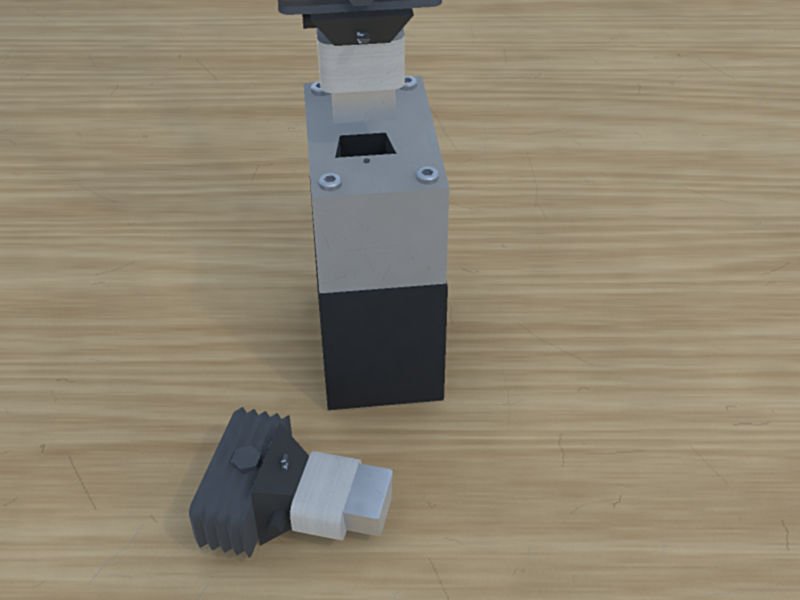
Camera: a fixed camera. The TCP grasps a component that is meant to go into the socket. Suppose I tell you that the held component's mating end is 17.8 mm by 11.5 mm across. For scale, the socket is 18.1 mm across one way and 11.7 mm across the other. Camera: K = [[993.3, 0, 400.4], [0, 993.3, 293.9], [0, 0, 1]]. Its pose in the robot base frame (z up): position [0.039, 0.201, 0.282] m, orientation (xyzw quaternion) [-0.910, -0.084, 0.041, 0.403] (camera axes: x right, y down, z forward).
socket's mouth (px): [364, 144]
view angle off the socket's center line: 56°
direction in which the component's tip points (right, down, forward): [0.01, 0.74, 0.67]
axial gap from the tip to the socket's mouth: 0.0112 m
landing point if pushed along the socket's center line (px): [364, 144]

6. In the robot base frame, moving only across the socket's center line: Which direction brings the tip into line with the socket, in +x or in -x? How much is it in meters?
0.0000 m

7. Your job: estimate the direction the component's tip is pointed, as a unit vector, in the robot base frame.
[0.00, 0.00, -1.00]

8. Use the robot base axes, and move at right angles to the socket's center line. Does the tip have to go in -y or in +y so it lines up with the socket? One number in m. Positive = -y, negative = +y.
0.0000

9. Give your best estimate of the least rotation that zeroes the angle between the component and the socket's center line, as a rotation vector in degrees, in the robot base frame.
[0, 0, 0]
